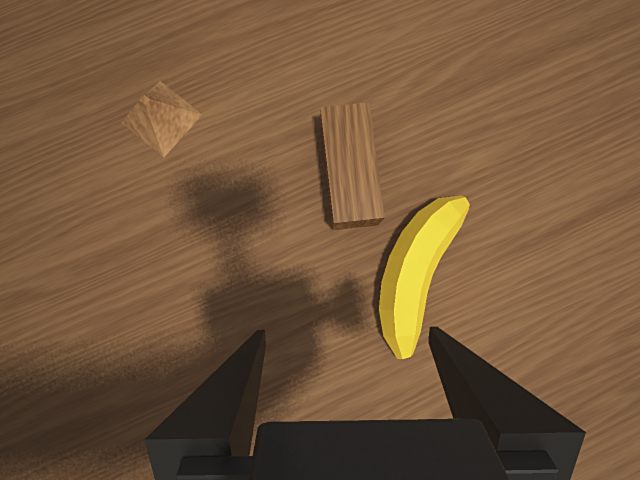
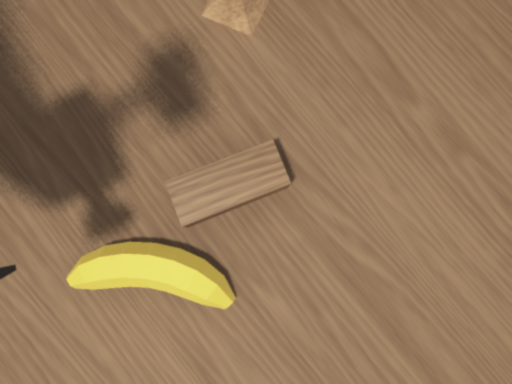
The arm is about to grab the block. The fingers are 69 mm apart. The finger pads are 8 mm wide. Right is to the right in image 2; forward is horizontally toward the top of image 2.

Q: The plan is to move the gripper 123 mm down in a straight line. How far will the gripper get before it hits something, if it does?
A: About 99 mm
